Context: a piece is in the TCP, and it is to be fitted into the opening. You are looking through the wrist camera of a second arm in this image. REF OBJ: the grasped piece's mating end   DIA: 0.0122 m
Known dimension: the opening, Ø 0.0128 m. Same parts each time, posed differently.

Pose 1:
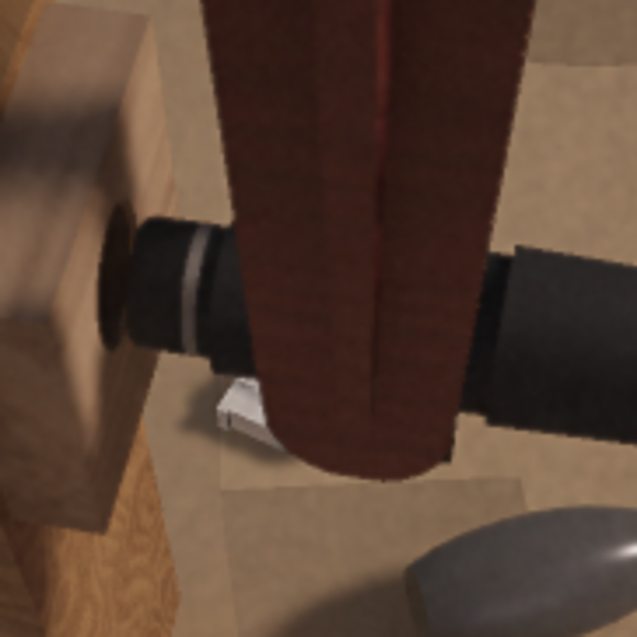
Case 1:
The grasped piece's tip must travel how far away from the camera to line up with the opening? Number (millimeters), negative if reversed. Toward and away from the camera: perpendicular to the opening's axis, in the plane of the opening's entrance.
-0.2
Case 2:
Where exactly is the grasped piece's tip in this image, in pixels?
(142, 281)

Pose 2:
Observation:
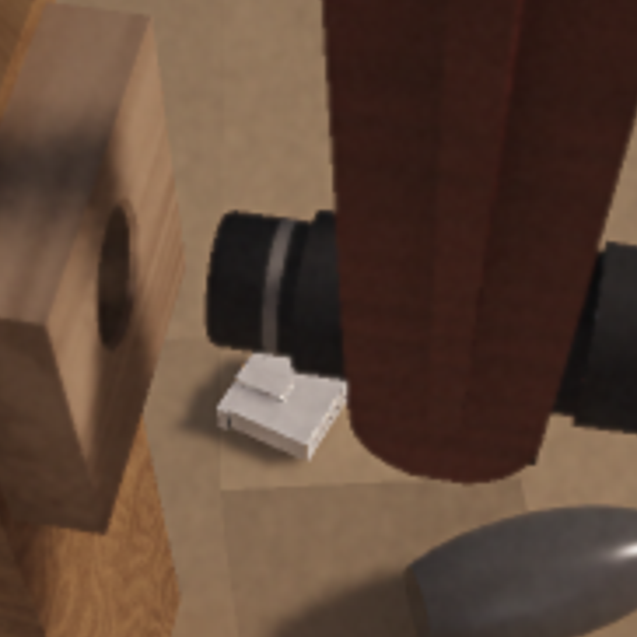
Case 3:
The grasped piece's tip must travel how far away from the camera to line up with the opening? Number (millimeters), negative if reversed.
2.5
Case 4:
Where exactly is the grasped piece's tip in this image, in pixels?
(220, 278)

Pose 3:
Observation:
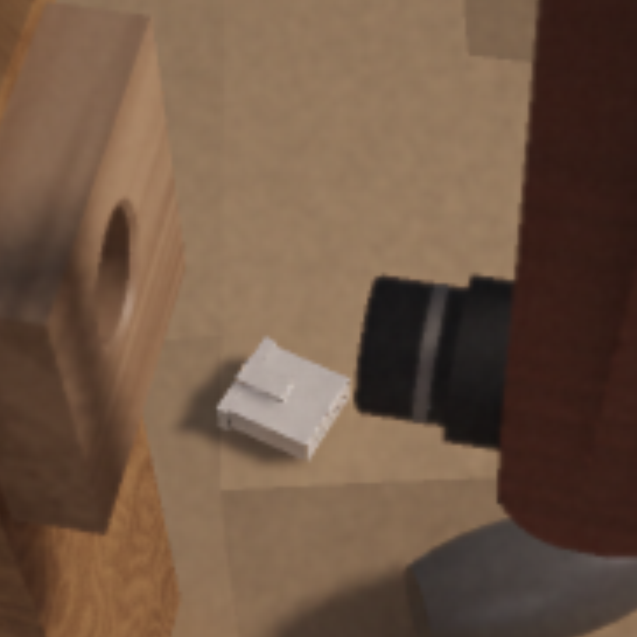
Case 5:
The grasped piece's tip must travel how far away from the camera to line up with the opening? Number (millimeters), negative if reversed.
6.2
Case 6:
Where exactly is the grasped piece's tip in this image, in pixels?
(366, 344)

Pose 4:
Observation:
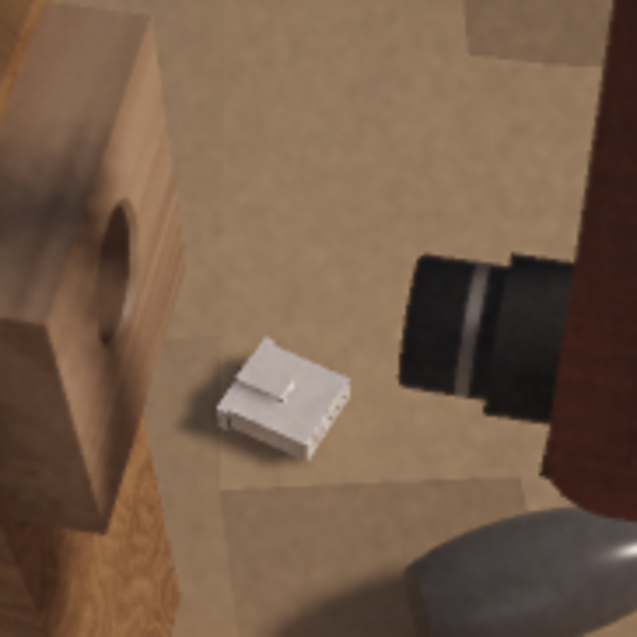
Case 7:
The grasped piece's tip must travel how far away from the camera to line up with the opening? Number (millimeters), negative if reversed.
0.0
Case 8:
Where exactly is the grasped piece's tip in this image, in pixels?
(409, 321)

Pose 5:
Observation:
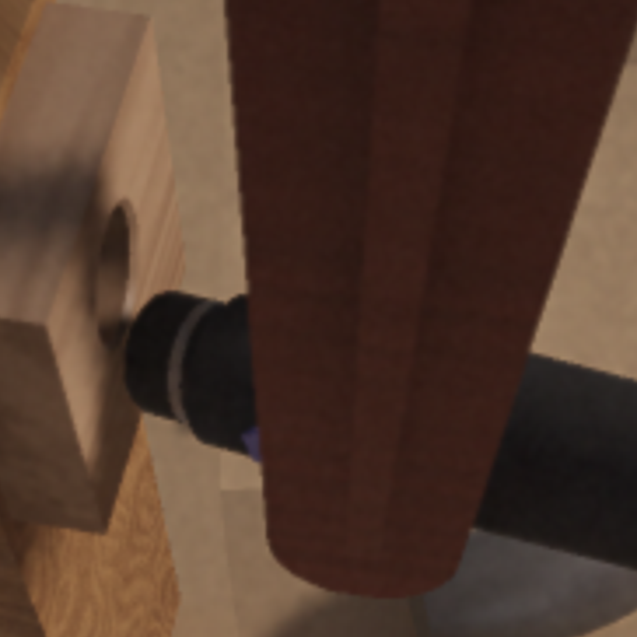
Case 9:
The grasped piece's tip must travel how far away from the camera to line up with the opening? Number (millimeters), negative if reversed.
-5.1
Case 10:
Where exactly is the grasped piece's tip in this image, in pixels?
(157, 351)

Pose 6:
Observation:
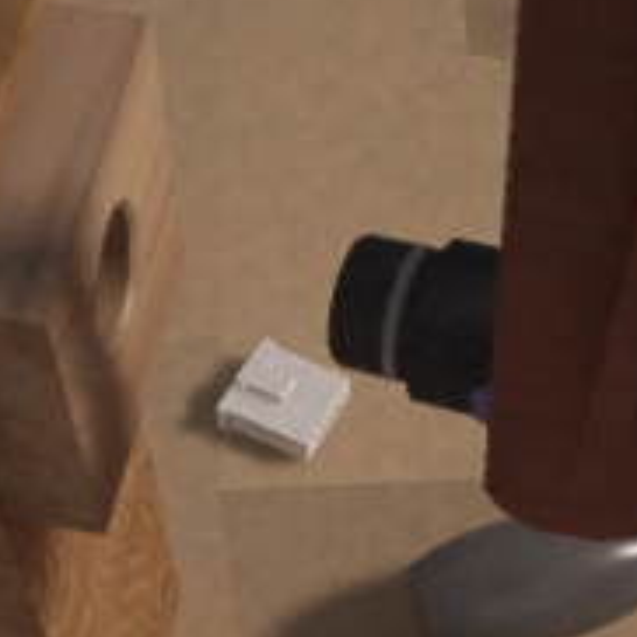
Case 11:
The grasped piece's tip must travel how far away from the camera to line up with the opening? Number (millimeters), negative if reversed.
1.8
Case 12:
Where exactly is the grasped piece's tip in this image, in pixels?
(352, 300)

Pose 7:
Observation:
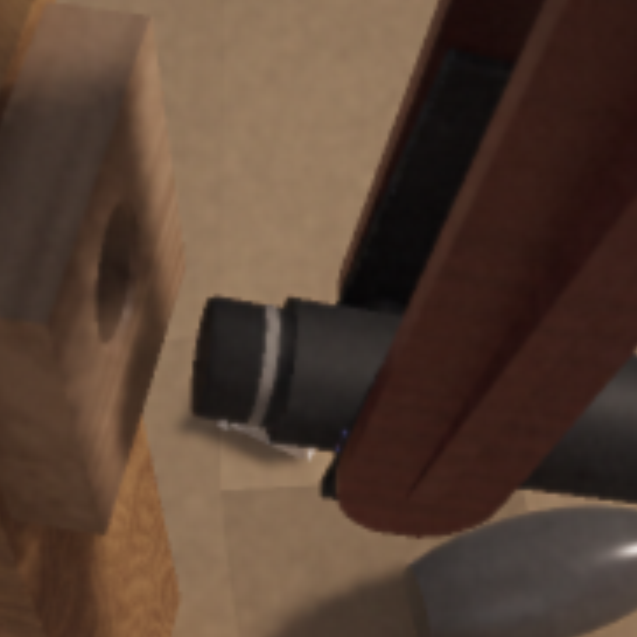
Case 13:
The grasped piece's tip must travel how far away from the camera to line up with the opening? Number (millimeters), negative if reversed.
-8.8
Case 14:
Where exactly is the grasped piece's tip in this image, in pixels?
(201, 356)

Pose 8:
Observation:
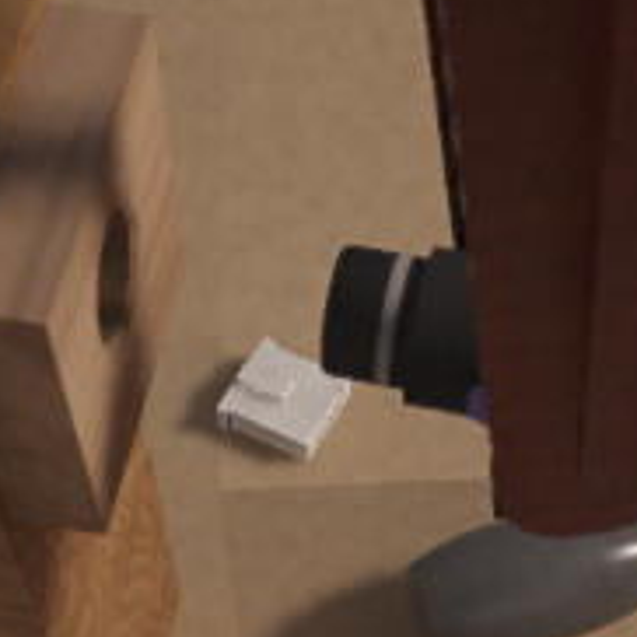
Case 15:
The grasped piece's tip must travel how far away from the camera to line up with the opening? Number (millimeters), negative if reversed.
-1.6
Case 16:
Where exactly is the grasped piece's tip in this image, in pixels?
(334, 309)
